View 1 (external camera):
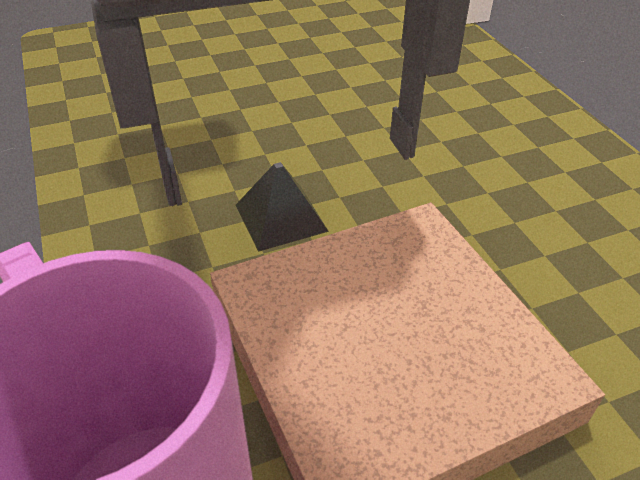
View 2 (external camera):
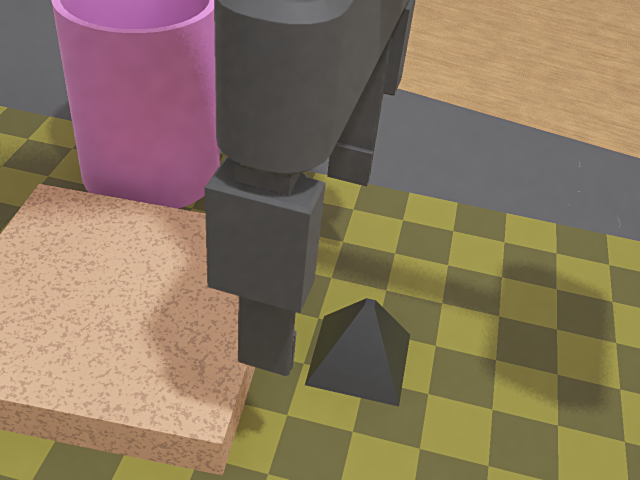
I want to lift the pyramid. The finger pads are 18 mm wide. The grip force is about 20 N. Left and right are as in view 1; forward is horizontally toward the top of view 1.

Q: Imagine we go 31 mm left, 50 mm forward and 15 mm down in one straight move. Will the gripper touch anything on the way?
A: No.
